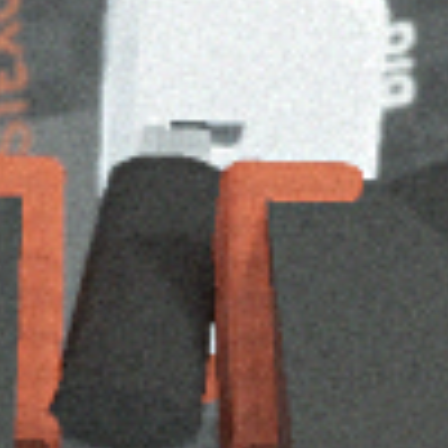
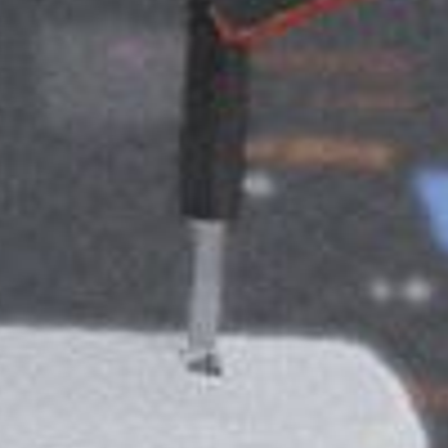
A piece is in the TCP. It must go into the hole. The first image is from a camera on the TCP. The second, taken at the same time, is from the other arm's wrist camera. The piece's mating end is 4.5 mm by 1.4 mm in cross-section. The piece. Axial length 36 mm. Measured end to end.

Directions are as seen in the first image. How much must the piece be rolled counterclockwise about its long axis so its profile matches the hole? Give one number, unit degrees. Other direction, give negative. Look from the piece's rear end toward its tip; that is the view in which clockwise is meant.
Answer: 0
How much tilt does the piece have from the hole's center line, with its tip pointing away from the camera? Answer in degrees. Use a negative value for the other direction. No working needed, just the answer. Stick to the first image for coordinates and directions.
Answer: 1
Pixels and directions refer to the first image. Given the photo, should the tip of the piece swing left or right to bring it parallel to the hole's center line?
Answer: left
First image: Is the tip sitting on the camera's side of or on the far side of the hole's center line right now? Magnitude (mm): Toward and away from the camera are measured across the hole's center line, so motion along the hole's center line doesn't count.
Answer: 0.4 mm to the camera's side
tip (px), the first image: (177, 137)
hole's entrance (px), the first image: (207, 136)
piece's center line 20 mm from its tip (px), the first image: (151, 274)
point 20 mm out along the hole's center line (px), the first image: (228, 276)
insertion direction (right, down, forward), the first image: [0.02, -0.45, 0.89]
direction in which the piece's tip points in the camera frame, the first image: [0.14, -0.44, 0.89]
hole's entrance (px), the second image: (201, 360)
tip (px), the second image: (201, 342)
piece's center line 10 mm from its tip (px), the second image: (212, 154)
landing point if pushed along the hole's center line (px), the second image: (200, 349)
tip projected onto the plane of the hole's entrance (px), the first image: (177, 134)
